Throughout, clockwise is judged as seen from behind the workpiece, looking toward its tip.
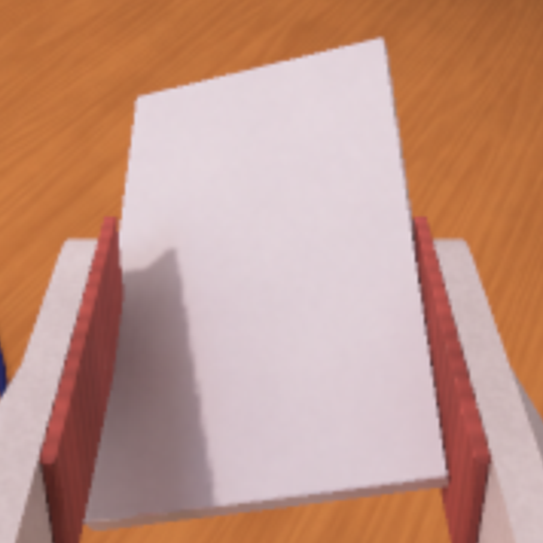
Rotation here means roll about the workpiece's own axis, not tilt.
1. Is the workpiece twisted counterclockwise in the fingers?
yes
